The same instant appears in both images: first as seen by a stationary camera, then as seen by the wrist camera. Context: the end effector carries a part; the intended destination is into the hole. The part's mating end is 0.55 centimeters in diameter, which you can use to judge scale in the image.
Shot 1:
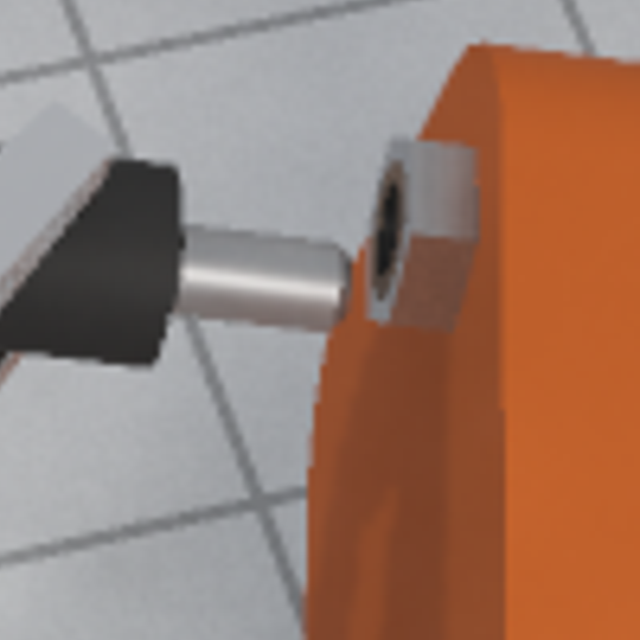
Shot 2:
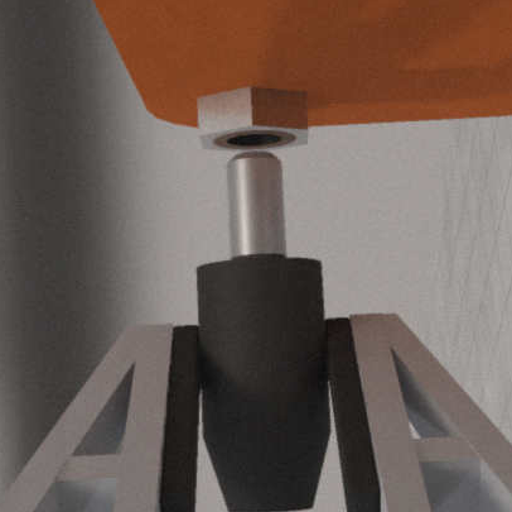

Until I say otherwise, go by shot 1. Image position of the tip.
(345, 289)

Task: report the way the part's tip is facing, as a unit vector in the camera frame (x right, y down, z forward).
[0.99, 0.12, -0.01]

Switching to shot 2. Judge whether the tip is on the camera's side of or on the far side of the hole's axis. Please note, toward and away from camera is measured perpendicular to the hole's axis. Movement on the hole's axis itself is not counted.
Camera's side

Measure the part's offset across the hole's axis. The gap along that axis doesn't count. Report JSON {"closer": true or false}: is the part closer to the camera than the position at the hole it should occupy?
{"closer": true}

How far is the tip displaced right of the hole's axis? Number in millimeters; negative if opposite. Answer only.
-0.2

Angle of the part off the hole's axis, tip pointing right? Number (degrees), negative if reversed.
0

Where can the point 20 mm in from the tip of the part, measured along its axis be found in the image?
(263, 359)

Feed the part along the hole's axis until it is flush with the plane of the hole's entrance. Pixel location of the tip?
(252, 130)

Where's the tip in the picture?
(253, 155)

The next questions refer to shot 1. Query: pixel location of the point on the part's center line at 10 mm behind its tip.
(177, 269)

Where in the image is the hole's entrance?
(388, 229)

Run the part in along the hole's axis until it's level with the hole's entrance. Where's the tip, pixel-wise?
(388, 294)

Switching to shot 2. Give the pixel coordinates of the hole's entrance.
(254, 139)

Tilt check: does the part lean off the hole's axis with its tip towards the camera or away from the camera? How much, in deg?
0°
